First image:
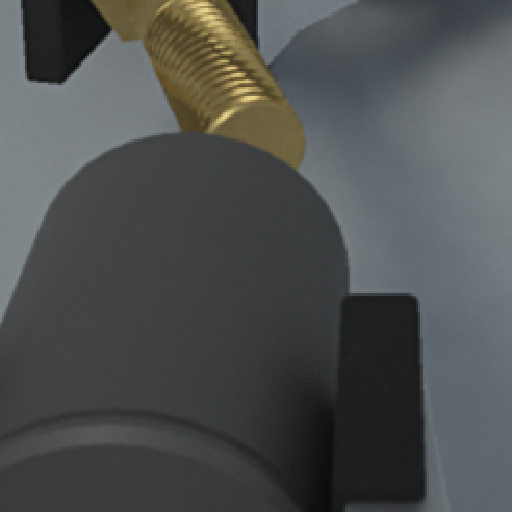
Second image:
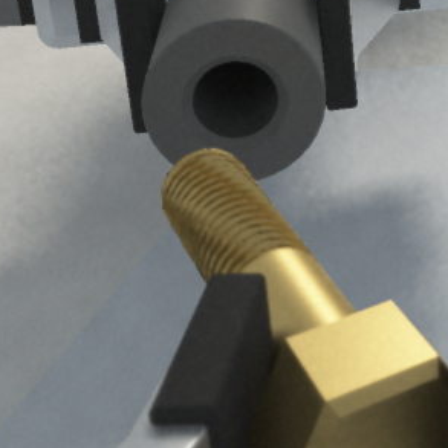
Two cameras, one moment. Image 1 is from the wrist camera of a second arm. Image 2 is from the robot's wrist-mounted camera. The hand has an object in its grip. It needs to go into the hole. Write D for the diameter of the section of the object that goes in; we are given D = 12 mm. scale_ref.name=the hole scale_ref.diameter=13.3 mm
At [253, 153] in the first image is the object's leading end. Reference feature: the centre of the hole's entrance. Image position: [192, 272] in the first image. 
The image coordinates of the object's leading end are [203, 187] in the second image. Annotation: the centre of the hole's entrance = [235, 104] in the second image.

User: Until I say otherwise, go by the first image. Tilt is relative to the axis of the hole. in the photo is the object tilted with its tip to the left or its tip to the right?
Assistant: right
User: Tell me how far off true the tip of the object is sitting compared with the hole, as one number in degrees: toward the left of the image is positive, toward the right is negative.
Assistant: -19.1°
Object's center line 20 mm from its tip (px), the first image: [210, 71]
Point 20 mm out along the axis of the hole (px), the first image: [216, 160]
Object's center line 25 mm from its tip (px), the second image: [262, 275]
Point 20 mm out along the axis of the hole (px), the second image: [229, 164]
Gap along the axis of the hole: 23.6 mm
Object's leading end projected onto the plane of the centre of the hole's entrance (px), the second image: [212, 113]
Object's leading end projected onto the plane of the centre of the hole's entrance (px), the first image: [232, 283]
